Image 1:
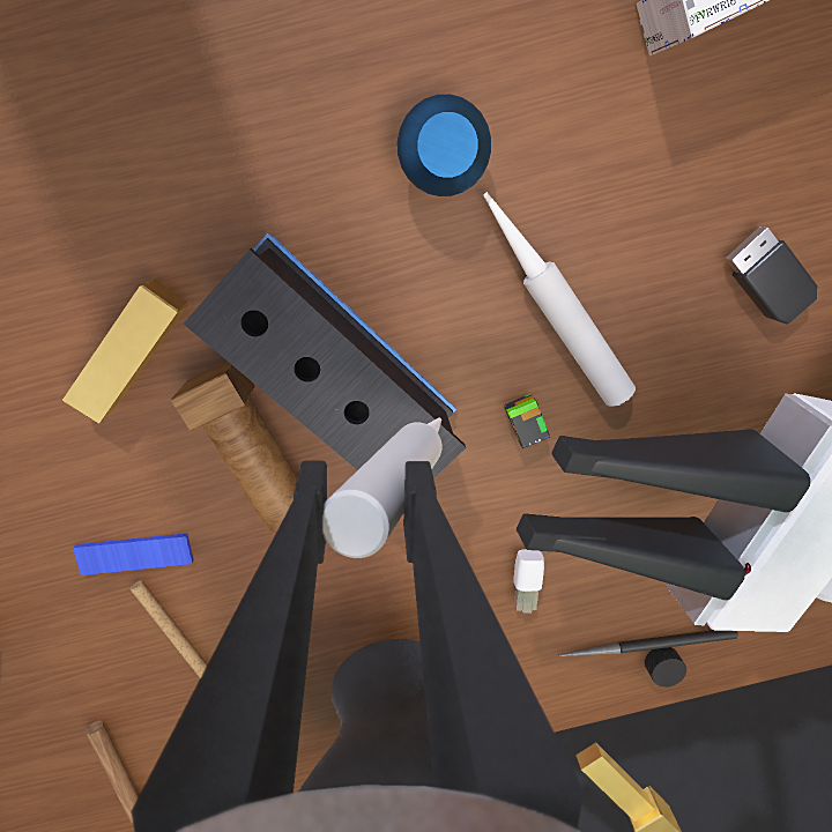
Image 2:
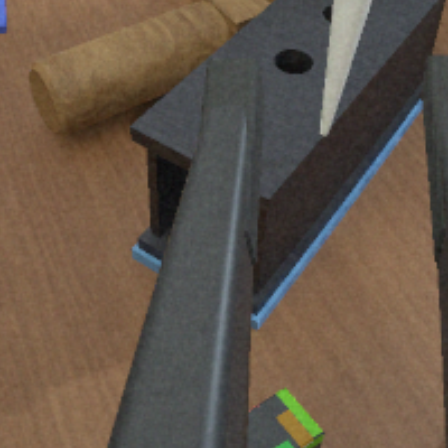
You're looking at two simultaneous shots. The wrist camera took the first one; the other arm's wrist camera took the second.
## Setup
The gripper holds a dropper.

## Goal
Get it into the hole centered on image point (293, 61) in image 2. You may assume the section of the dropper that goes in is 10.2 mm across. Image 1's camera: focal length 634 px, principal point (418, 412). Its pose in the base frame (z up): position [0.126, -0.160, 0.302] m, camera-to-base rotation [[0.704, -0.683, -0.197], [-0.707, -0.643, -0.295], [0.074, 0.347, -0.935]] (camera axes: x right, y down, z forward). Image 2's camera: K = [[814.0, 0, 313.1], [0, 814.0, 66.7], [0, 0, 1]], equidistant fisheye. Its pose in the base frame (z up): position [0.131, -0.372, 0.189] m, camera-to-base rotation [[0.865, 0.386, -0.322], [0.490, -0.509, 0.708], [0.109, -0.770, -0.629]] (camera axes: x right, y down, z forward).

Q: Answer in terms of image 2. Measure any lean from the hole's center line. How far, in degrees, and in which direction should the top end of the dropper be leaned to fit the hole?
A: 3.2° to the left
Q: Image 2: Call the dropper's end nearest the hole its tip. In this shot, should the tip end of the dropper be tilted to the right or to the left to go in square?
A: It should be tilted to the right.
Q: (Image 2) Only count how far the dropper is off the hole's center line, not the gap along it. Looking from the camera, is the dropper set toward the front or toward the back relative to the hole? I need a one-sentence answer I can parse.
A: It is set toward the front.
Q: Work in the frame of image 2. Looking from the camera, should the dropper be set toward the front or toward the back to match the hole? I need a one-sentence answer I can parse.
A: It should be set toward the back.
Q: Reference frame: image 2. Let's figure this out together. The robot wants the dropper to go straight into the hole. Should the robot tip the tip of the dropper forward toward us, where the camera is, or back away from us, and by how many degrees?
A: Back away from us, 17.8 degrees.
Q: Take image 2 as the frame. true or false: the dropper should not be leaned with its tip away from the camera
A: false
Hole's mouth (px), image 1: (356, 412)
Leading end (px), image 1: (439, 420)
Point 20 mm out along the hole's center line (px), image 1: (355, 430)
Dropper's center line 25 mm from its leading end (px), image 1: (428, 433)
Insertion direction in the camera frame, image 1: [-0.07, -0.35, 0.94]
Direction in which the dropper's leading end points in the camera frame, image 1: [0.20, -0.19, 0.96]
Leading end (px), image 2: (323, 133)
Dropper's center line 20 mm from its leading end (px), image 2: (340, 54)
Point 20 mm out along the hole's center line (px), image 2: (300, 0)
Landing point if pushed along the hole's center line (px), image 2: (320, 152)
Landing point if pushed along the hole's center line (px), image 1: (437, 414)
